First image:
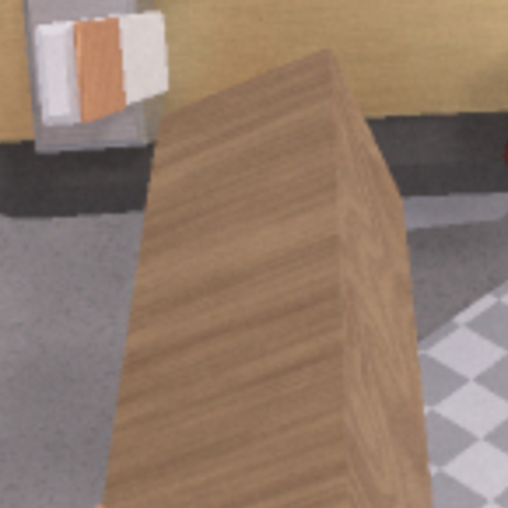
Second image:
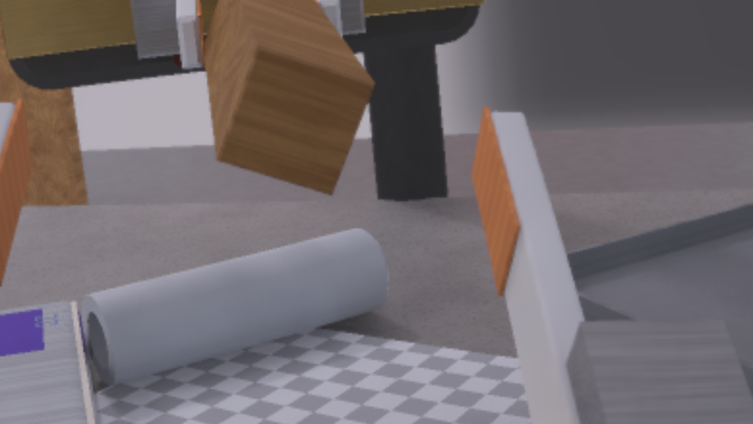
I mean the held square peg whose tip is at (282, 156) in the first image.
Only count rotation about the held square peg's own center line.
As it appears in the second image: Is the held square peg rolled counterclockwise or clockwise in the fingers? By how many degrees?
clockwise, 25°
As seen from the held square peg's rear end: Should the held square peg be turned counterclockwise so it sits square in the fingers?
no
